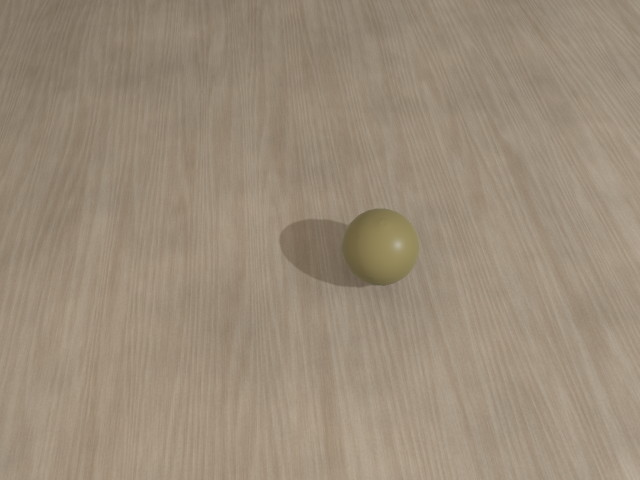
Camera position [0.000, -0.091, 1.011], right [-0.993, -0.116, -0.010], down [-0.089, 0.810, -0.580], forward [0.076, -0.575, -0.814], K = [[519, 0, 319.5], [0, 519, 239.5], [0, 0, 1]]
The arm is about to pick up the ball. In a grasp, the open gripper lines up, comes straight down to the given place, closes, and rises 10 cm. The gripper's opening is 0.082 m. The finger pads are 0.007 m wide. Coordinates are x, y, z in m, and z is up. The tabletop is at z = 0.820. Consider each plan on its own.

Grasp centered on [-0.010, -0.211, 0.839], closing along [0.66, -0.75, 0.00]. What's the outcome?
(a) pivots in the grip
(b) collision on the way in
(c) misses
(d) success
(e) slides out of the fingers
d

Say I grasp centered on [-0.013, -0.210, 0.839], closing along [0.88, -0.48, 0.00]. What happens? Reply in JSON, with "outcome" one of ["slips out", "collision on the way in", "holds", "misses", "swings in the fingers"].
{"outcome": "holds"}

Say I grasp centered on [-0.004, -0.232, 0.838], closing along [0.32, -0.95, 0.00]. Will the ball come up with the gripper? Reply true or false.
true

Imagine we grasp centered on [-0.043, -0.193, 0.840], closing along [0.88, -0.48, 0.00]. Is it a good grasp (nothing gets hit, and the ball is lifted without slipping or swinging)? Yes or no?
No

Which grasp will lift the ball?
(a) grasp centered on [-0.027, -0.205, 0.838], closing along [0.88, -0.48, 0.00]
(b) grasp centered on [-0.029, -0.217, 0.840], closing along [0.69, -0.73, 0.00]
(a)
